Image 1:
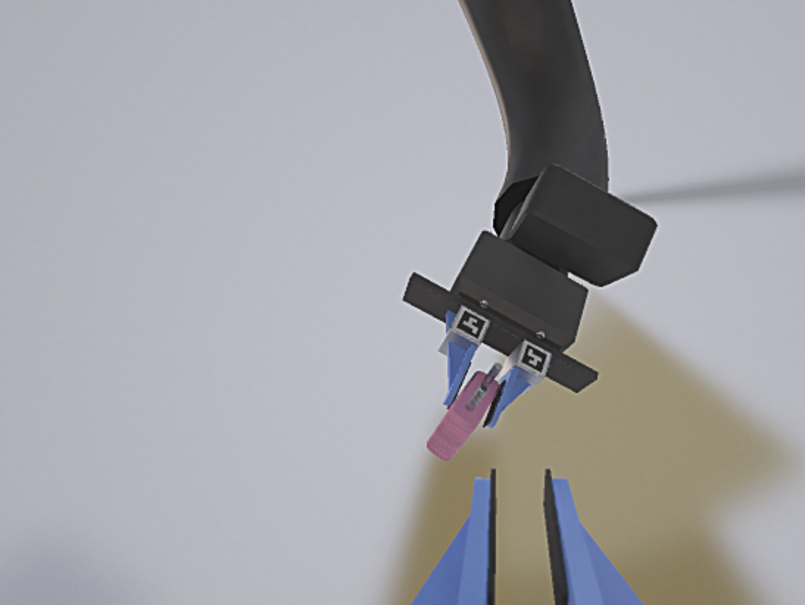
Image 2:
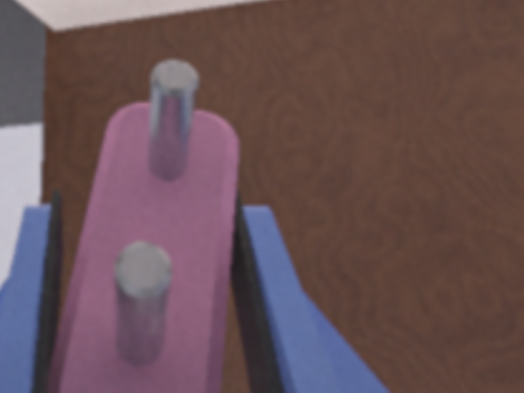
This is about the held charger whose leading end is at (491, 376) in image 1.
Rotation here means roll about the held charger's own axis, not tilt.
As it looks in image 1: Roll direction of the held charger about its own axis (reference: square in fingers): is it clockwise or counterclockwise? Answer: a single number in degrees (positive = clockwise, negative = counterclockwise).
+11.0
